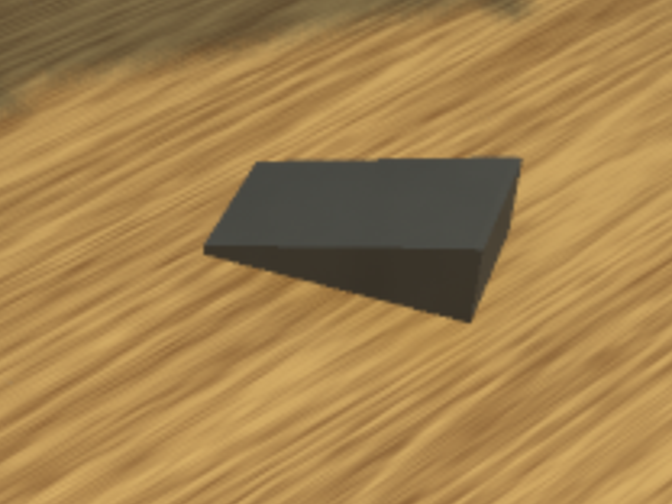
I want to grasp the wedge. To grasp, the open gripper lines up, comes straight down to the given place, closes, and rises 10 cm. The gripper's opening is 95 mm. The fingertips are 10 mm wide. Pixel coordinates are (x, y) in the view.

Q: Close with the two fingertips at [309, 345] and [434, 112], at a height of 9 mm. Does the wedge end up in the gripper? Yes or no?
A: Yes
